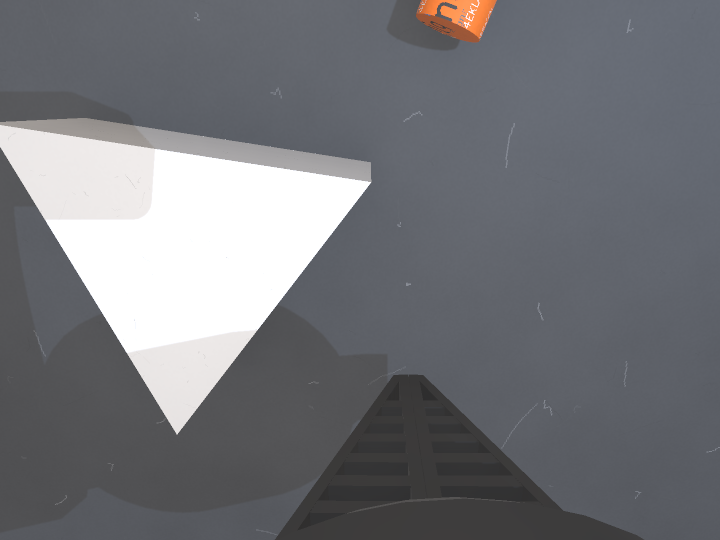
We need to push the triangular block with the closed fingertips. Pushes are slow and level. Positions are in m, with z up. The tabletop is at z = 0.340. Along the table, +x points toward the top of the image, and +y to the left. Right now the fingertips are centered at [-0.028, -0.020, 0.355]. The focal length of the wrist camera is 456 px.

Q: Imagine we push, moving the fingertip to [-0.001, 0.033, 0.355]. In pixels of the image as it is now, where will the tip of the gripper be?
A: [215, 311]

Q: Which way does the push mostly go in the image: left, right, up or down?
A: left

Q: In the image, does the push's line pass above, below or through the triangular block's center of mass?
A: Below it

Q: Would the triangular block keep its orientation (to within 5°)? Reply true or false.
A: false
